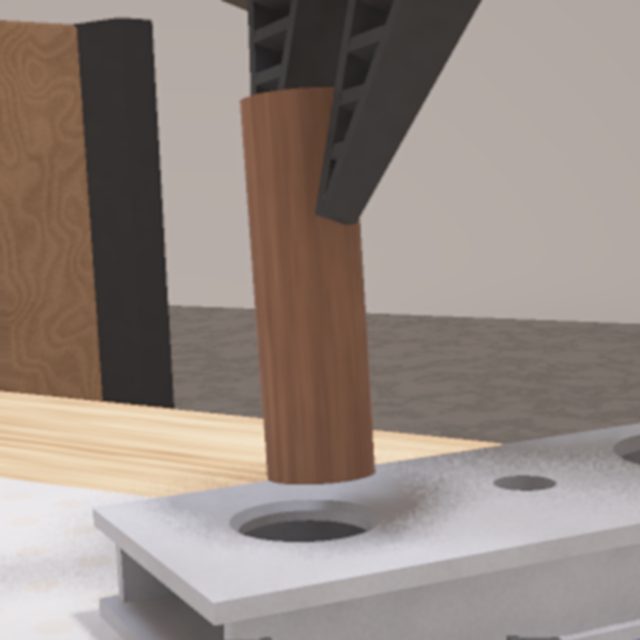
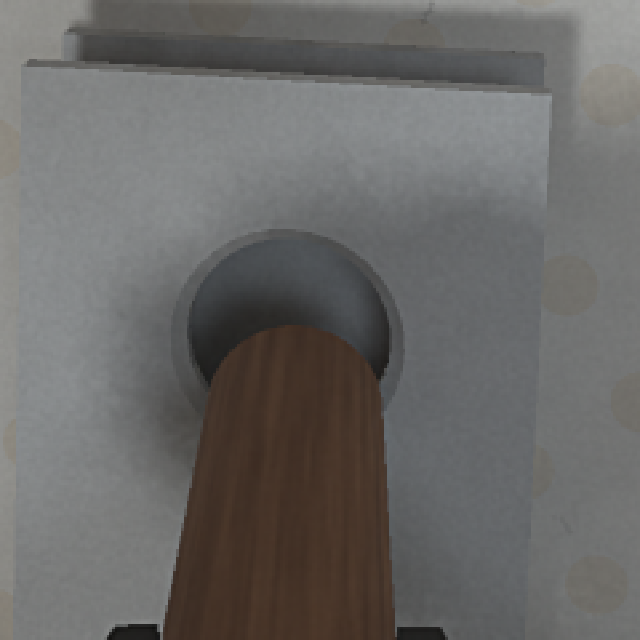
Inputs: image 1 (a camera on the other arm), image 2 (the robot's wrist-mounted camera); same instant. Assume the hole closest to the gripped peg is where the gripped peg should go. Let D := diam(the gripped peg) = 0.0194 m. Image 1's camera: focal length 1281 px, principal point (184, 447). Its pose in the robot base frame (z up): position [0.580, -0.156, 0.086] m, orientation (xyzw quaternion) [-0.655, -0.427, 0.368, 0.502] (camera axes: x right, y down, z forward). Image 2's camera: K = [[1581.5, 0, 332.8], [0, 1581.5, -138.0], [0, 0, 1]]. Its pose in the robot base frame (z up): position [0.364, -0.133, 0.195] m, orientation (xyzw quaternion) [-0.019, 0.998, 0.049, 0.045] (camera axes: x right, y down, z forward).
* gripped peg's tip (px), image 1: (321, 474)
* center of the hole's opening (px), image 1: (304, 519)
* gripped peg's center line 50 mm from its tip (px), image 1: (302, 190)
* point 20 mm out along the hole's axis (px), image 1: (301, 409)
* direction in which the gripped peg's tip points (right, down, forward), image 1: [0.08, 0.99, 0.14]
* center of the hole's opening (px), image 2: (286, 343)
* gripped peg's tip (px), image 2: (294, 410)
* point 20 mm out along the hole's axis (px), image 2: (262, 422)
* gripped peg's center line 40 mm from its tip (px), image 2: (280, 622)
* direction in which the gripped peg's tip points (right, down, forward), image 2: [0.01, -0.10, 0.99]
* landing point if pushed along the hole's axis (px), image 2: (302, 382)
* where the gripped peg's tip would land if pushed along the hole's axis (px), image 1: (322, 513)
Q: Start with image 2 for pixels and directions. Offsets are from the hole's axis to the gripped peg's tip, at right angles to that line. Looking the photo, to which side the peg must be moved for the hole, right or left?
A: Left
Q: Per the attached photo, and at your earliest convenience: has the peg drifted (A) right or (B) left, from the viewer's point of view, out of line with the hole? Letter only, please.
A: A
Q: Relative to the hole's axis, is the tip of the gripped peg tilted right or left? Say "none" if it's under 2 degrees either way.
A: left
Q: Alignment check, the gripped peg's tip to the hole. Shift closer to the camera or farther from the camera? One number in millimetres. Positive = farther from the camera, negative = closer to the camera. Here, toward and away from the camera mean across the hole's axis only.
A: -3.9
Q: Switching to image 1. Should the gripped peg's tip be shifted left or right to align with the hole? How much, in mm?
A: left, 3.1 mm
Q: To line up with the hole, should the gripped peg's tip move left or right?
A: left
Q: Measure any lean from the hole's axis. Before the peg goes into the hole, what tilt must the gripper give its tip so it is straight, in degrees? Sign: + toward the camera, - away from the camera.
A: -5°
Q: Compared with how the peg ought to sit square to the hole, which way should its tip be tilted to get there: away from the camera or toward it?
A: Away from the camera
